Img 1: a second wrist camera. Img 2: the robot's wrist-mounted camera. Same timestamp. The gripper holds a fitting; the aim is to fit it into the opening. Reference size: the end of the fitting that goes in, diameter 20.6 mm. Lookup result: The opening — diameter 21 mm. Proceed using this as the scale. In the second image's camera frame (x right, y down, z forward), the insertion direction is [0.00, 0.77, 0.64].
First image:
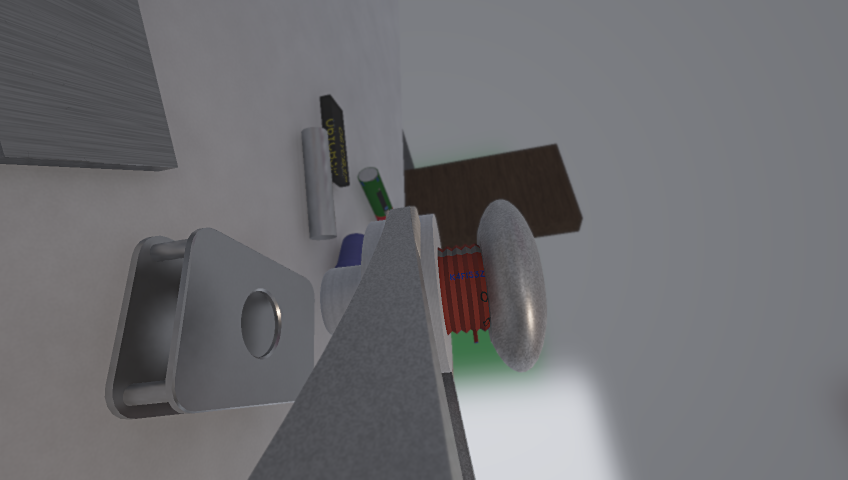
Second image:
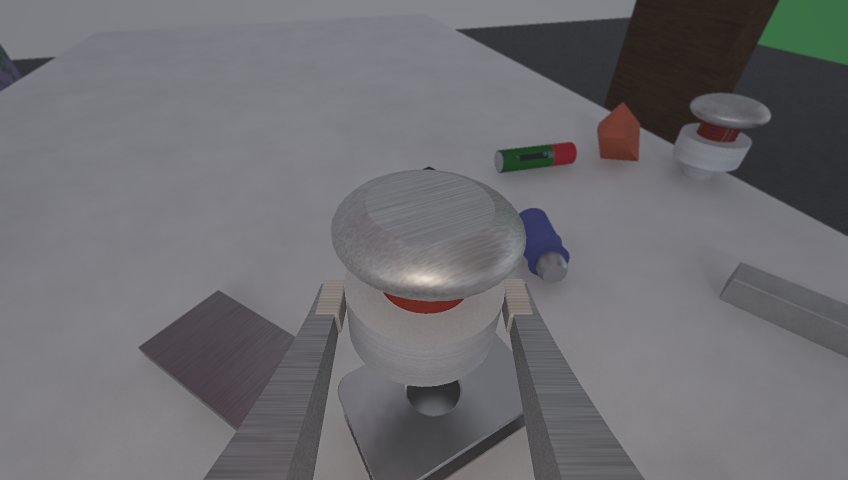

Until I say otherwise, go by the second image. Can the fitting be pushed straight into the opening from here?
No. Swing the fitting's tail end 3° left, pivoting on its tip. Move the fitting 5.1 mm right. Then push it straight in.
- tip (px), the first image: [332, 302]
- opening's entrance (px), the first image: [262, 323]
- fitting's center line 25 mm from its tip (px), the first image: [413, 293]
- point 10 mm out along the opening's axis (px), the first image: [291, 319]
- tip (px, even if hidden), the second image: [419, 349]
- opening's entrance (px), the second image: [433, 387]
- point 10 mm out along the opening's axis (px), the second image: [433, 373]
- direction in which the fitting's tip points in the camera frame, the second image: [-0.05, 0.78, 0.62]
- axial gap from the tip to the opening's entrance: 25.4 mm
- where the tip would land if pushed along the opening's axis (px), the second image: [420, 387]
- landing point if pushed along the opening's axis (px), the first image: [255, 312]
